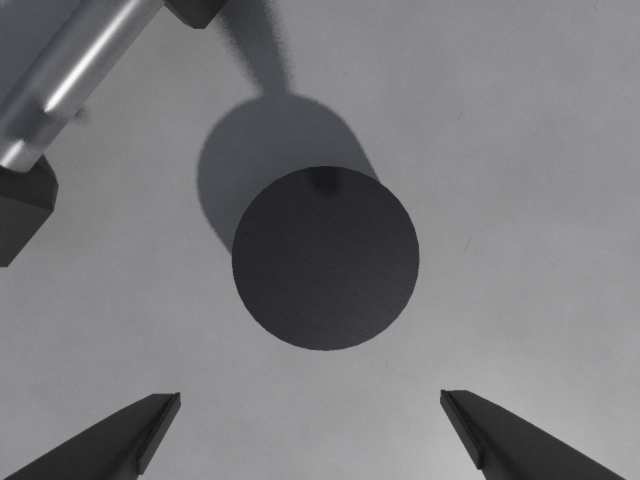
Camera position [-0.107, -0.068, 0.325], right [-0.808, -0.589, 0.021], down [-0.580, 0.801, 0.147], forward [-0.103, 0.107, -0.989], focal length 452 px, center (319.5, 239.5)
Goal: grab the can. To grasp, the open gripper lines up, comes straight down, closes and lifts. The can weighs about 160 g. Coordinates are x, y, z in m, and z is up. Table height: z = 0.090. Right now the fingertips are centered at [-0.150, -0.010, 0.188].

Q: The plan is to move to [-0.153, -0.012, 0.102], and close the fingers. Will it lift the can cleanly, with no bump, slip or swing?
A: No

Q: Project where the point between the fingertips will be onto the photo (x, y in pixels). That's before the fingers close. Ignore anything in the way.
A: [319, 314]

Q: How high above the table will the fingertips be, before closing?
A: 0.012 m
